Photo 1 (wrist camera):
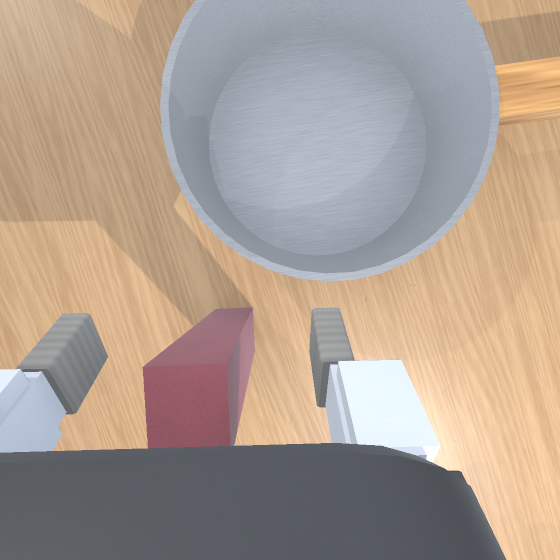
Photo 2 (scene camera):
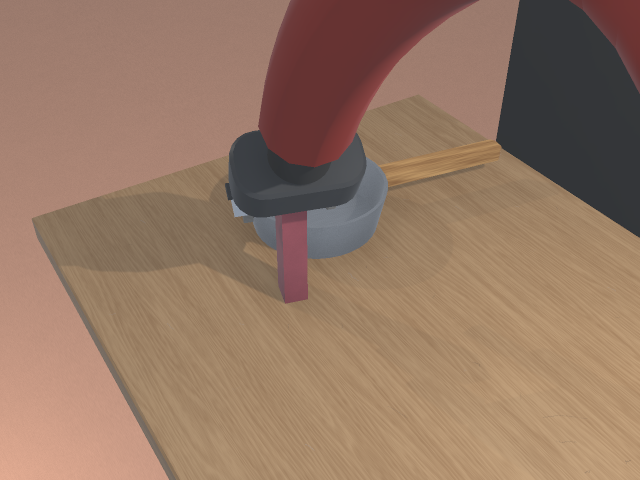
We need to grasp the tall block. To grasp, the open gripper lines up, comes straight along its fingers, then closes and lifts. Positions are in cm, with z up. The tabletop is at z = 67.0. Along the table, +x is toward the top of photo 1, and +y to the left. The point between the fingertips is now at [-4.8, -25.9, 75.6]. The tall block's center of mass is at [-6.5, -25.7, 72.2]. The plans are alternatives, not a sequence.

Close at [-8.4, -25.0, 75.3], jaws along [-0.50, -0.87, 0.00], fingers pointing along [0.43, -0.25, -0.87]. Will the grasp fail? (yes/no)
yes

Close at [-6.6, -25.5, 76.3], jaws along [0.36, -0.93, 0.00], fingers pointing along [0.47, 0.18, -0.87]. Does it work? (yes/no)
yes

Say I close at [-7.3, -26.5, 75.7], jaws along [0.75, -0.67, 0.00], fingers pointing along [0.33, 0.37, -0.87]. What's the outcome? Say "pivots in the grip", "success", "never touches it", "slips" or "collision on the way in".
slips

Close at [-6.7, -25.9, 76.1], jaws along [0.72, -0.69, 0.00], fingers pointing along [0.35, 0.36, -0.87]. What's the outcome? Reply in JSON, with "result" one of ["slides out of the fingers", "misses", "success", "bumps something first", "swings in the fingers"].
{"result": "success"}

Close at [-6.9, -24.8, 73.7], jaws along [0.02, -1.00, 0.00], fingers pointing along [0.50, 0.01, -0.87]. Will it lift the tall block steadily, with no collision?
Yes.

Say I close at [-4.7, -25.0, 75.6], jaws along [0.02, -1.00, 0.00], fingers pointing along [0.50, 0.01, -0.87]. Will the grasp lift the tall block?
Yes

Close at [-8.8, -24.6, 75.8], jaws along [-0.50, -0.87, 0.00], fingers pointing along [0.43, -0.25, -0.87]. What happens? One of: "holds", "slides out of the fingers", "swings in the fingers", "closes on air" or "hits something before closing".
closes on air

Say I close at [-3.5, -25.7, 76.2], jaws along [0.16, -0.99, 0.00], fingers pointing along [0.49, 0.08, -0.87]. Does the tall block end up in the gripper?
No.
